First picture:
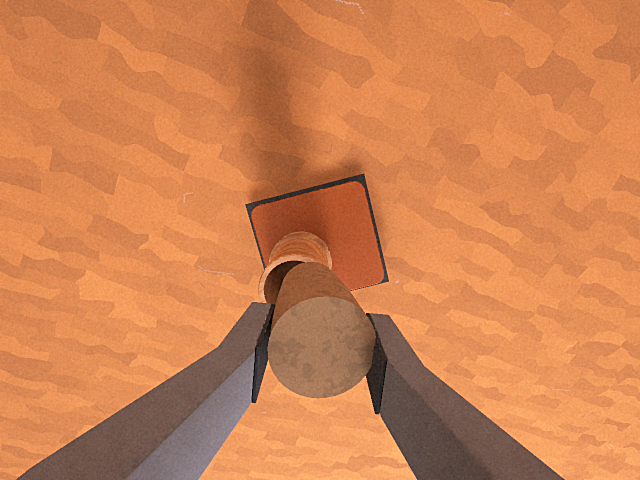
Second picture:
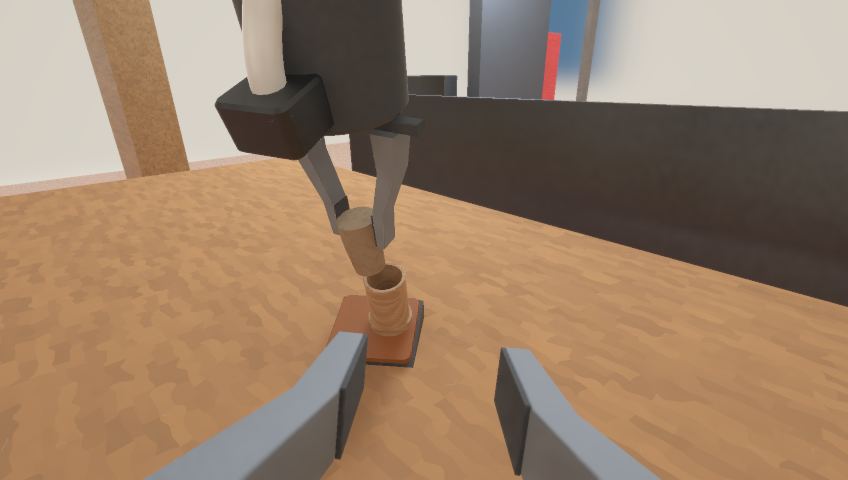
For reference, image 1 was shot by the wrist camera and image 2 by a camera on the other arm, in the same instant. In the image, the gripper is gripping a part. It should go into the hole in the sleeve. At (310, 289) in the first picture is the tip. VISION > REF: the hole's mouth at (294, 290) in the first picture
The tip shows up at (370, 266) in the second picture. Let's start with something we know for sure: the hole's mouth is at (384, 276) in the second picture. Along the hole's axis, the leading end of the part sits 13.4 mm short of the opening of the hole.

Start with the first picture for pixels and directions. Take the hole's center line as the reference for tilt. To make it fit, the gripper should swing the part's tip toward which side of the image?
Right
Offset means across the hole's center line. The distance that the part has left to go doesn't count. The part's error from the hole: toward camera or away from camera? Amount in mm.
Toward camera, 6.2 mm.
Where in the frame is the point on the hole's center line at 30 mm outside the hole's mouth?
(287, 323)
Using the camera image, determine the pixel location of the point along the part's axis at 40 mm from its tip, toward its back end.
(323, 348)
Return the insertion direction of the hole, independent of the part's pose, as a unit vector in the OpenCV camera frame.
[0.00, -0.15, 0.99]
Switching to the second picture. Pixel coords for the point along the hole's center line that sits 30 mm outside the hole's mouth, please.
(379, 245)
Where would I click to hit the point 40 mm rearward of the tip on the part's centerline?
(356, 218)
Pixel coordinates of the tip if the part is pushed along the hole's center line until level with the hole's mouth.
(372, 279)
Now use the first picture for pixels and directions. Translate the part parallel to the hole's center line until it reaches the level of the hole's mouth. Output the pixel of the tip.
(311, 278)
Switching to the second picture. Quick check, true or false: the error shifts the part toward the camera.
True
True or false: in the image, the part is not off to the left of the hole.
False
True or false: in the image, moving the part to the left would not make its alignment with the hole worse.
False
